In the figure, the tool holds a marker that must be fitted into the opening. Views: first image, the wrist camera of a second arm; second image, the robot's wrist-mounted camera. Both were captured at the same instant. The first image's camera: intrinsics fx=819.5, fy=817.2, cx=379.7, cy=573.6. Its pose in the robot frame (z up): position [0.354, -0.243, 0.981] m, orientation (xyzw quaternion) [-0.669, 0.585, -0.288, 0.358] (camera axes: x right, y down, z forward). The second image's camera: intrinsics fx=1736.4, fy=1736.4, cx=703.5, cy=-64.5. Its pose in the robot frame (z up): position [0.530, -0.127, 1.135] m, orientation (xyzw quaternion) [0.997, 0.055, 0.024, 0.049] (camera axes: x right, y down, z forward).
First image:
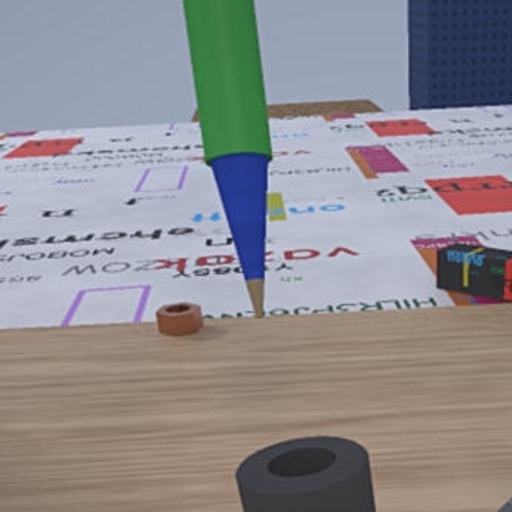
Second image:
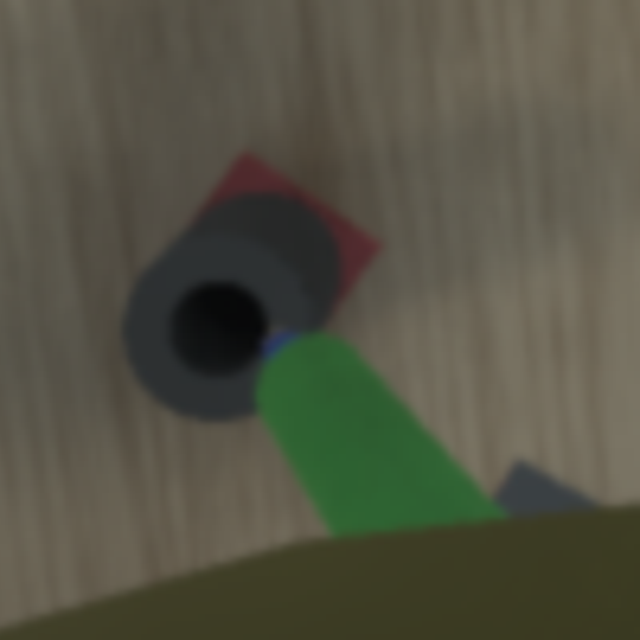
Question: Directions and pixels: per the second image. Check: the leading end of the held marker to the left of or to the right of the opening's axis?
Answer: Right

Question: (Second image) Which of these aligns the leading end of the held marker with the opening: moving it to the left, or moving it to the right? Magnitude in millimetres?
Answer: 10.3 mm left

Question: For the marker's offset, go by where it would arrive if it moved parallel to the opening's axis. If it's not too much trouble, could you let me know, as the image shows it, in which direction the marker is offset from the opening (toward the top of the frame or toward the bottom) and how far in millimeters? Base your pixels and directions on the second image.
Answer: Toward the top of the frame, 5.0 mm

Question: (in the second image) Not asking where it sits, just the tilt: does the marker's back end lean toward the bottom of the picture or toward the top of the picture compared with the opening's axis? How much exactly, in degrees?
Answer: 0°

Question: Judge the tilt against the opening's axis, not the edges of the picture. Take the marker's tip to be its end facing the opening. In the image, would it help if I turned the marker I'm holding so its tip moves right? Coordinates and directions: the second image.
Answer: Yes

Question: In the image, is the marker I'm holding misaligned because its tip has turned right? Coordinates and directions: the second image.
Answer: No
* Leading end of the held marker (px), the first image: (259,318)
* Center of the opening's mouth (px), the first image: (301,461)
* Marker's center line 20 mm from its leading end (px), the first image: (244,199)
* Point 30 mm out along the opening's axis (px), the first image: (271,296)
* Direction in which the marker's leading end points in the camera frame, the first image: [0.10, 0.96, 0.25]
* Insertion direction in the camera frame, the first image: [0.11, 0.85, 0.52]
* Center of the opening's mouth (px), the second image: (218,329)
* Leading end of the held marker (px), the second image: (272,334)
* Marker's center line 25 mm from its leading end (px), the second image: (311,387)
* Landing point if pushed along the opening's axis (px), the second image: (298,289)
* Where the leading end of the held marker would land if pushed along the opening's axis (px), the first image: (283,442)
